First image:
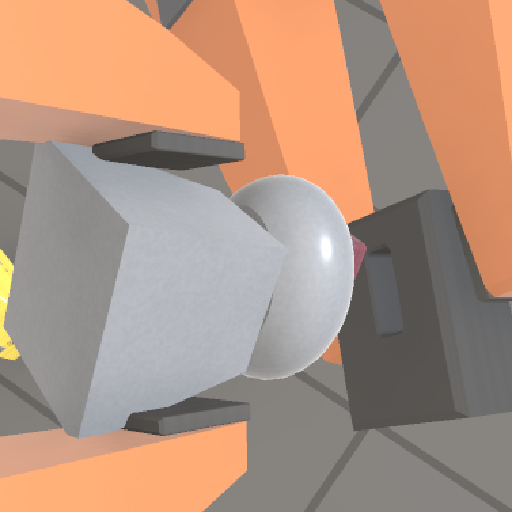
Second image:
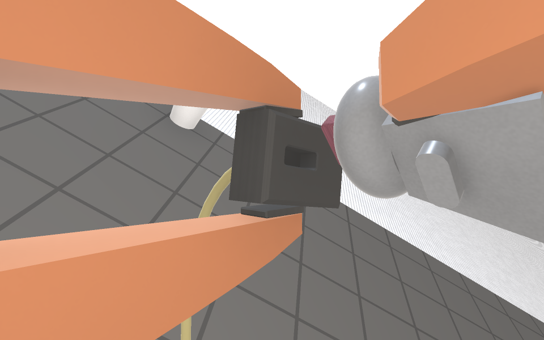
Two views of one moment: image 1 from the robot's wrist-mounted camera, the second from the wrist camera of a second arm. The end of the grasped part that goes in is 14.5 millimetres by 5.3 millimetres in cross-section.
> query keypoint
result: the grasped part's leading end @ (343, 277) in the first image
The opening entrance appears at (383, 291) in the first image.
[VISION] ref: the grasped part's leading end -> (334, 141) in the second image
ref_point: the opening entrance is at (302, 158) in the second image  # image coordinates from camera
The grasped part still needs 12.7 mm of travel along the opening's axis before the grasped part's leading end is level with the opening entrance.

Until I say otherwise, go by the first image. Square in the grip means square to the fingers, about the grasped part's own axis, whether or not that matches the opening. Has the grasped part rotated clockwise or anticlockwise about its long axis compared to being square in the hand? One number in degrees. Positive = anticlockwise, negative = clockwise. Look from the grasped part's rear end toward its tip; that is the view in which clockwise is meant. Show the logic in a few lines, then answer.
Across its tip, its midline runs from (328, 314) to (357, 239)
Square in the fingers, that would run from (343, 320) to (342, 234)
So it's rolled about 31° clockwise
Answer: -31

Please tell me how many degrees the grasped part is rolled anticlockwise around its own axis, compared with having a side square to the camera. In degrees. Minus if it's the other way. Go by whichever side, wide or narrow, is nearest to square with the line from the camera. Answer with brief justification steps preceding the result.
Across its tip, its midline runs from (328, 314) to (357, 239)
Square to the camera, that would run from (343, 320) to (342, 234)
So it's rolled about 30° clockwise
Answer: -30

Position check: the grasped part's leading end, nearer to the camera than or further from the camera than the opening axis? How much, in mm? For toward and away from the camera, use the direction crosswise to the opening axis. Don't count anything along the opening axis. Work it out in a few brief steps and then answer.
The first image: tip at (343, 277), opening at (383, 291)
The second image: tip at (334, 141), opening at (302, 158)
Let g be the gap along the axis, d the offset away from the first image's camera, and s the offset downward in the first image
s ≈ -2.5 mm
In the first image it looks 6.2 mm out along the axis: 0.71 g + 0.7 d + 0.01 s = 6.2
In the second image it looks 9.0 mm out along the axis: 0.76 g - 0.22 d + 0.61 s = 9.0
Solving: g = 12.7 mm, d = -4.0 mm
Answer: Nearer, 4.0 mm

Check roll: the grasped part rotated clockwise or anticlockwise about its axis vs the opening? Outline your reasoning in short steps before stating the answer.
Across its tip, its midline runs from (328, 314) to (357, 239)
Matched to the opening, that would run from (350, 319) to (336, 235)
So it's rolled about 43° clockwise
Answer: Clockwise
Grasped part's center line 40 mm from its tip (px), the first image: (121, 282)
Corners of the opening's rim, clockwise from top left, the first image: (365, 253), (387, 245), (402, 330), (379, 336)
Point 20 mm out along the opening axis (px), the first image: (292, 294)
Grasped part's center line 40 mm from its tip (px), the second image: (500, 132)
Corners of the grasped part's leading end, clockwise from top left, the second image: (329, 115), (347, 154), (339, 166), (320, 126)
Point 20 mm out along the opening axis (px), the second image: (359, 157)
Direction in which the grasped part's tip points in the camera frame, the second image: [-0.70, -0.01, 0.72]
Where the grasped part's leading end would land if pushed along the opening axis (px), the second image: (300, 143)
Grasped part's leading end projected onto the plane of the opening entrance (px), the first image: (400, 276)
